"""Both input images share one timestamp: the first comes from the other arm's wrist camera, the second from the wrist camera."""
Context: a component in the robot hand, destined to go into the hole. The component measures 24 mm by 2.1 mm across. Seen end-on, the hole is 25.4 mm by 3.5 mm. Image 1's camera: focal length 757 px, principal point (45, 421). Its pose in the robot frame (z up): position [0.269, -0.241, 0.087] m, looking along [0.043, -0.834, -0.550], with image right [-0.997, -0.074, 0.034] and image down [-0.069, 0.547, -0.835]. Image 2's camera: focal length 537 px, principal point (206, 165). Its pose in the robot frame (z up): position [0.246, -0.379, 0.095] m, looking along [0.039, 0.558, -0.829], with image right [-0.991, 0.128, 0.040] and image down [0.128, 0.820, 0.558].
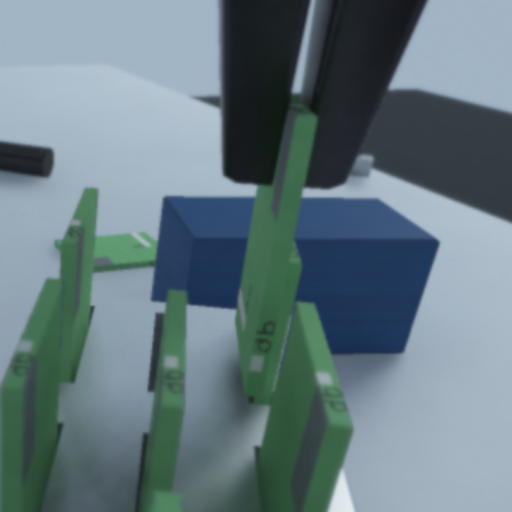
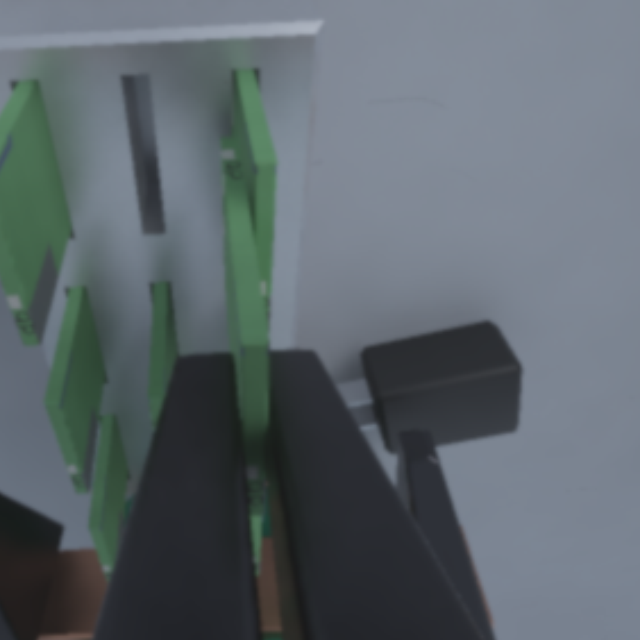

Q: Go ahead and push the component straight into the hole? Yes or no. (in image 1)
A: No. Tilt the component's rear end 3.2° nearer to the camera, pivoting on its leading end. Move the component 11.5 mm to the left and 5.8 mm further from the camera. Then slide it straight in.

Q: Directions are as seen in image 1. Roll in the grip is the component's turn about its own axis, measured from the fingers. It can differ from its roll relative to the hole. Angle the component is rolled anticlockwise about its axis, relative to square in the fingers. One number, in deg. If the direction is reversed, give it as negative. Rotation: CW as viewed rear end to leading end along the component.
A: 0.0

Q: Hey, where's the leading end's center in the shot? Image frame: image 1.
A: (246, 355)

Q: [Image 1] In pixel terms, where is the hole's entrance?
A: (163, 349)

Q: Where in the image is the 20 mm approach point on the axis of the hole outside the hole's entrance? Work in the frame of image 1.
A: (181, 215)

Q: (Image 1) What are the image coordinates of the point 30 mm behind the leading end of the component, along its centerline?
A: (289, 119)

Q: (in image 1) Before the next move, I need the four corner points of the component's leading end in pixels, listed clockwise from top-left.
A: (234, 321), (248, 323), (262, 398), (244, 396)

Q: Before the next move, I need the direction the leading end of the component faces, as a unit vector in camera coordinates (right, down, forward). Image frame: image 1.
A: [-0.03, 0.86, 0.50]

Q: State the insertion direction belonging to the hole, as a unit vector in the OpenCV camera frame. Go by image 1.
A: [-0.03, 0.83, 0.55]

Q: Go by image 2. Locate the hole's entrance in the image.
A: (145, 162)

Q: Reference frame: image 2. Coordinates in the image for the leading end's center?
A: (230, 215)

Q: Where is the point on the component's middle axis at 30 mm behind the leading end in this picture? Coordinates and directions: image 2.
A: (252, 420)

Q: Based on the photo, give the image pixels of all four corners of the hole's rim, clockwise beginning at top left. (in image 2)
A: (120, 75), (149, 73), (166, 234), (142, 235)

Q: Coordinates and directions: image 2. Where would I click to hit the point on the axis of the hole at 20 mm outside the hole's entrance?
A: (134, 270)

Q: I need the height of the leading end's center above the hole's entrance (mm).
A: 3.8 mm

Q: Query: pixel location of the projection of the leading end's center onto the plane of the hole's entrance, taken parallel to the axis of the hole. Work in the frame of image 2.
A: (228, 198)

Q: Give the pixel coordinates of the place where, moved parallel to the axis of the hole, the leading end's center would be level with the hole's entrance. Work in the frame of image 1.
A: (241, 380)

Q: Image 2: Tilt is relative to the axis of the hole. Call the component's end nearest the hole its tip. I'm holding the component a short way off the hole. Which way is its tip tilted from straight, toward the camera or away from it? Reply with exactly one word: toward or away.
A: away
